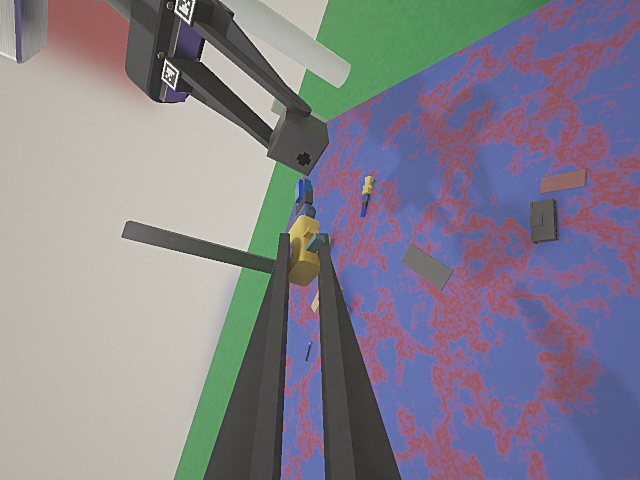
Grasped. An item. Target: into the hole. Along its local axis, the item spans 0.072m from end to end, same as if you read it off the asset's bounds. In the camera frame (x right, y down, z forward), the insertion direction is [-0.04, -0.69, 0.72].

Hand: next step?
It's lined up and straight, so slide it straight in.
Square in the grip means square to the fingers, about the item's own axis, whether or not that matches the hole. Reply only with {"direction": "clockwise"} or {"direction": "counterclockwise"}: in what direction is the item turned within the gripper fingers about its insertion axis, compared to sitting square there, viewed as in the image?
{"direction": "clockwise"}
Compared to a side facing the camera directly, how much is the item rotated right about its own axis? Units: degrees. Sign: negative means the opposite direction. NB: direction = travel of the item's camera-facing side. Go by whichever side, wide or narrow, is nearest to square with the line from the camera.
28
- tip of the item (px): (304, 183)
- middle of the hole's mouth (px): (304, 159)
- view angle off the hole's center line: 28°
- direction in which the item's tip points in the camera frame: [-0.03, -0.69, 0.72]
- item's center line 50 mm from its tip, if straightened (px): (304, 239)
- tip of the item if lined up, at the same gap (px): (304, 183)
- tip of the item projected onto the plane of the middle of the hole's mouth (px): (304, 159)
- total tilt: 0°
